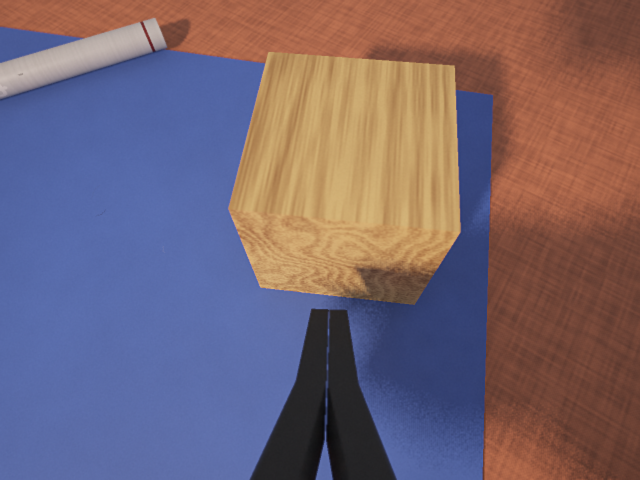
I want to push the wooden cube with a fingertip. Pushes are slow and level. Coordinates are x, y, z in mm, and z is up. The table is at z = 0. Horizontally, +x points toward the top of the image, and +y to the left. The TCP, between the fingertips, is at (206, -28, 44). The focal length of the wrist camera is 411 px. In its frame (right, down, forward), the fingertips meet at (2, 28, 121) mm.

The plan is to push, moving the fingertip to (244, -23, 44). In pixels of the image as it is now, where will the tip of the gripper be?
(311, 223)

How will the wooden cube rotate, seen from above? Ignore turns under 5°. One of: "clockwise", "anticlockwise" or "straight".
clockwise

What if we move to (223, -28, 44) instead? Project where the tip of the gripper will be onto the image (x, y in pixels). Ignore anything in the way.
(327, 283)

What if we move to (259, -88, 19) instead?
(474, 220)

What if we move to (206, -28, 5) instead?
(327, 361)

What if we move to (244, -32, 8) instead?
(335, 267)

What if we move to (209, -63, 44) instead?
(446, 328)

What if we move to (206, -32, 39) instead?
(340, 341)

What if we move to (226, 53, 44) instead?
(70, 275)
